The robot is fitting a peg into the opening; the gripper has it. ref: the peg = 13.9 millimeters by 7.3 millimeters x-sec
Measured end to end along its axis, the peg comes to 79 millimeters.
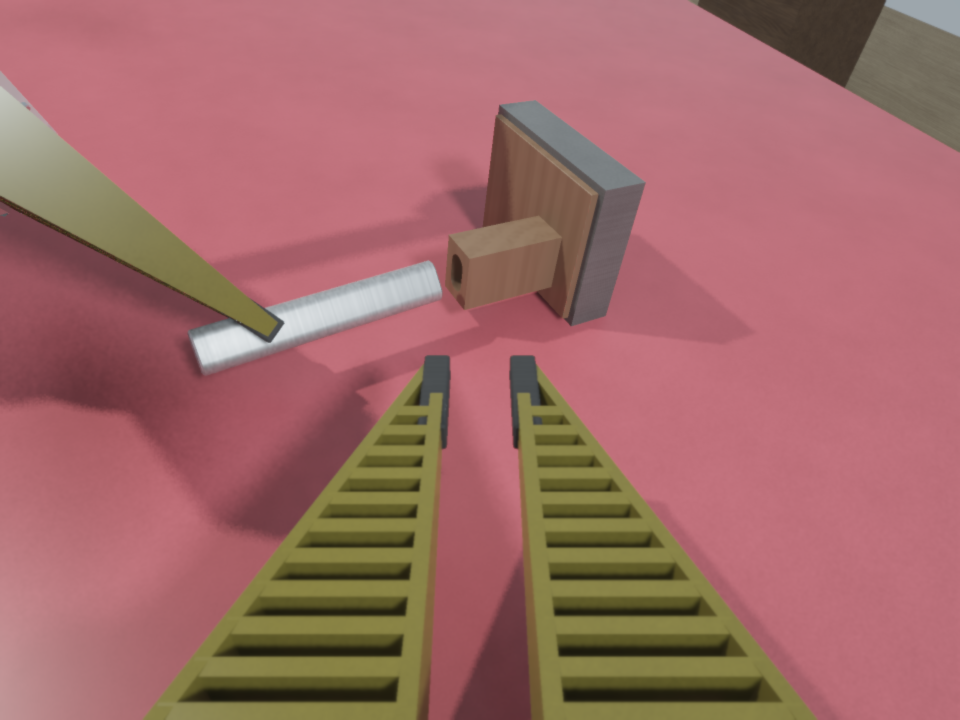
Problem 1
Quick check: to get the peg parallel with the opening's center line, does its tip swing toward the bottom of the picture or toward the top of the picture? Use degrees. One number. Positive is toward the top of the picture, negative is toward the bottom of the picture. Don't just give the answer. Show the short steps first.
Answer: Tip at (435, 280)
50 mm back along its center line: (291, 324)
If it were straight, that would be at (288, 315)
The difference has a component of 8.9 px toward the bottom of the picture
At about 3.31 px/mm, that's 8.9 / 3.31 = 2.7 mm
Its tail end leans asin(2.7 / 50) = 3° that way, so its tip points toward the top of the picture
Answer: -3
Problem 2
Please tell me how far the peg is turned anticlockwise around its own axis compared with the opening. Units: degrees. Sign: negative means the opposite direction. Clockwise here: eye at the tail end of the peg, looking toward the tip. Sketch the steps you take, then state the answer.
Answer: Across its tip, its midline runs from (429, 262) to (440, 298)
Matched to the opening, that would run from (435, 264) to (434, 294)
So it's rolled about 41° anticlockwise
Answer: 41
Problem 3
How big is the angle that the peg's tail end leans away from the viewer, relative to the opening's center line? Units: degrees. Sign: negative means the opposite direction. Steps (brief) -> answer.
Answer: If it were straight, the peg would be seen about 68° from end-on
It's seen about 65° from end-on
Its tail end leans 68 - 65 = 3° toward the viewer, so its tip points away from the viewer
Answer: -3
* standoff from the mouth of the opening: 8.7 mm
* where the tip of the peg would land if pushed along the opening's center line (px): (457, 274)
